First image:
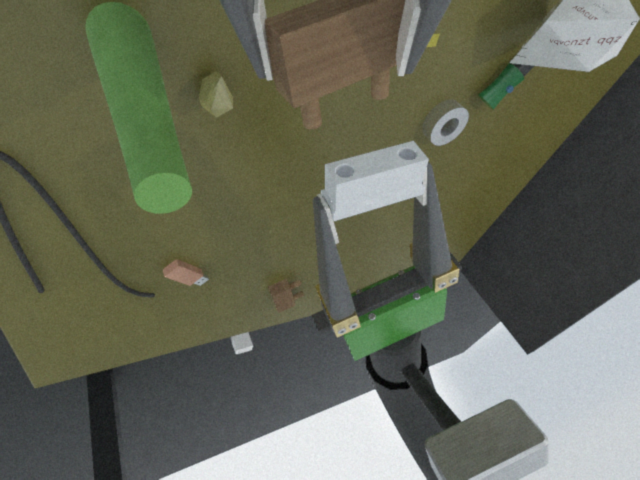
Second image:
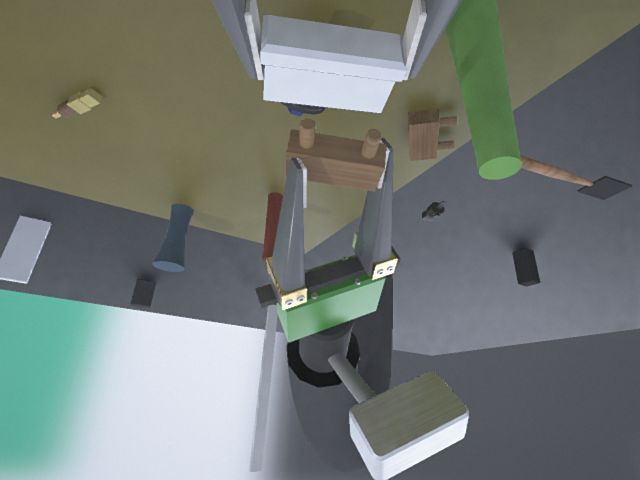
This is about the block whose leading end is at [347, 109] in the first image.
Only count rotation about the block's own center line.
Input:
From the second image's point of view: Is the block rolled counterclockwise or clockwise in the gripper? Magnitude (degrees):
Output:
28.2 deg clockwise
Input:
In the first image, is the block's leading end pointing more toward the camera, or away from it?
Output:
Away
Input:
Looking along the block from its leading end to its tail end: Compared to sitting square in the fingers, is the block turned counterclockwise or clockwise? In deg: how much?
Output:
28.2 deg clockwise
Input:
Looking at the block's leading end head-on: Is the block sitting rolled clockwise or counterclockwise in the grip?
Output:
Clockwise
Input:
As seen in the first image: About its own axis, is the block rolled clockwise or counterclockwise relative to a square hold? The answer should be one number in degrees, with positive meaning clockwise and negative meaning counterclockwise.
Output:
-28.2
